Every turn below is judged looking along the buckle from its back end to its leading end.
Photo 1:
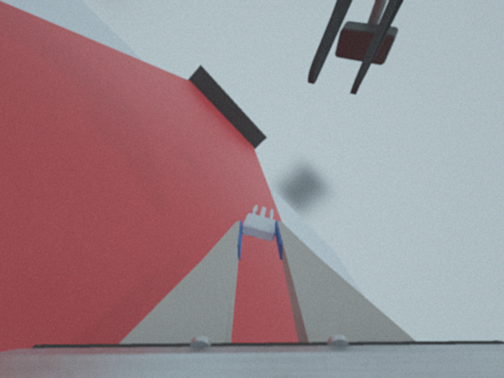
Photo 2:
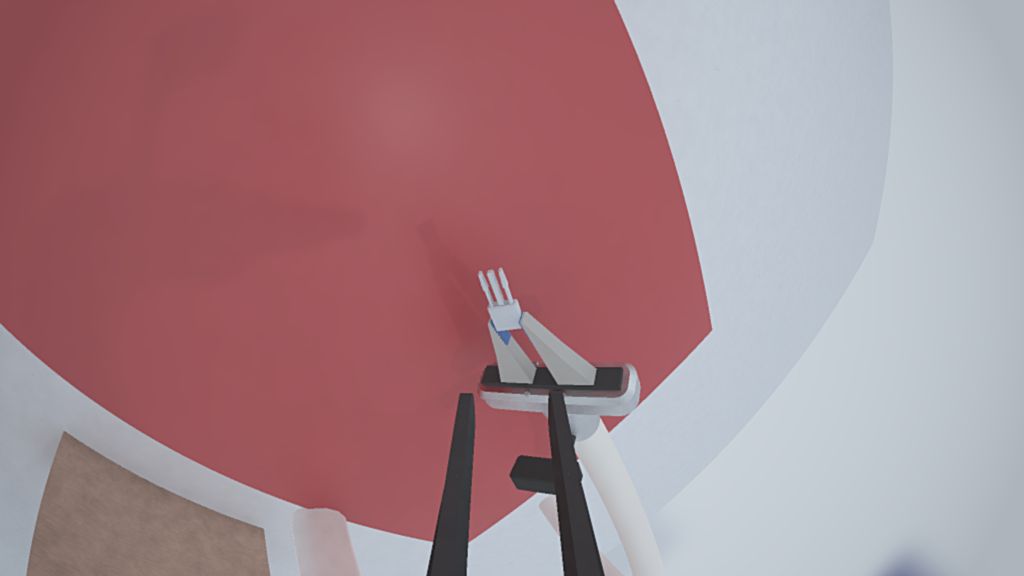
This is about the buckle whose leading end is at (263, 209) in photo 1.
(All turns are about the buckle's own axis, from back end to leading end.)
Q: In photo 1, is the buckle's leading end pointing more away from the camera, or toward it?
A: away

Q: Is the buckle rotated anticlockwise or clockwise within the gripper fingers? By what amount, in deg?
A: clockwise, 14 degrees
